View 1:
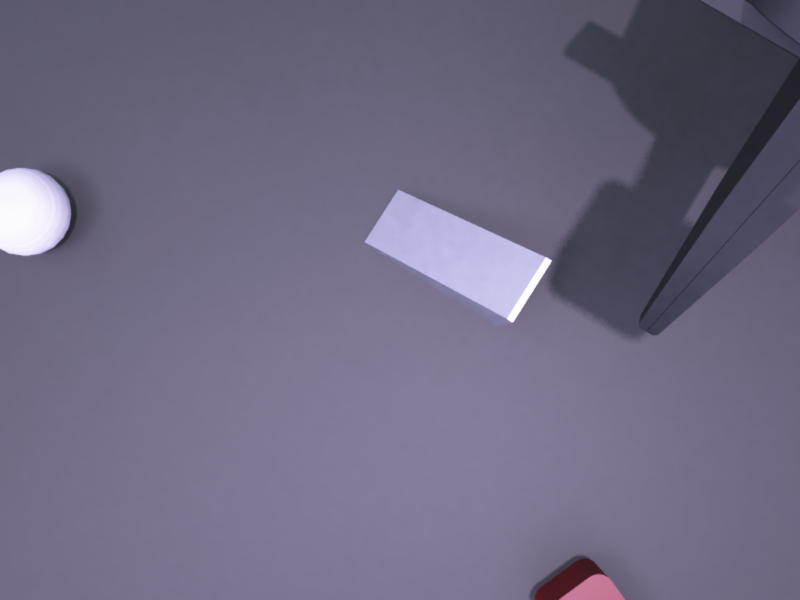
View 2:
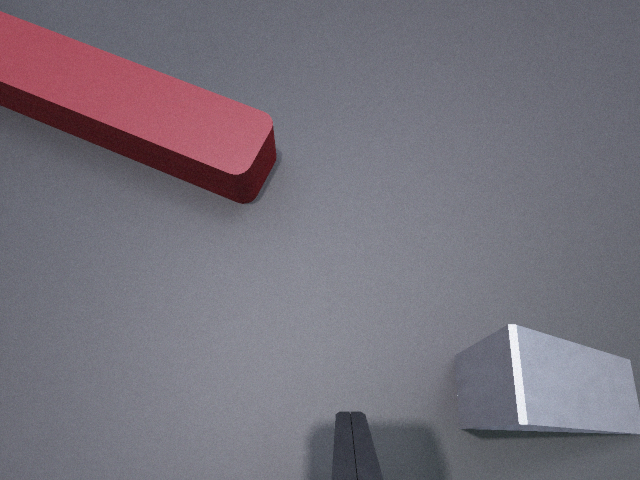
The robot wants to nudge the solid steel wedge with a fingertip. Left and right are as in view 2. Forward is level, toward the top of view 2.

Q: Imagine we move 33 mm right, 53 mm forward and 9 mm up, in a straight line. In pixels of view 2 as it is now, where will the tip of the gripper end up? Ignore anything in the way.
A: [473, 204]

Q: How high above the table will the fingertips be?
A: 50 mm

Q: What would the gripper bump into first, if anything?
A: Nothing

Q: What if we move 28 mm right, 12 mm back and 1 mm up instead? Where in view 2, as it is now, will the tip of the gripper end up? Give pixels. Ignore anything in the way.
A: [470, 469]

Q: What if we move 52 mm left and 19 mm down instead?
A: [155, 418]

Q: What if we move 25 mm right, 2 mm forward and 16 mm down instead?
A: [436, 410]

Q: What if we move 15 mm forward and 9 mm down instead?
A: [346, 360]

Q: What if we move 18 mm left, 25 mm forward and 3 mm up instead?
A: [277, 310]
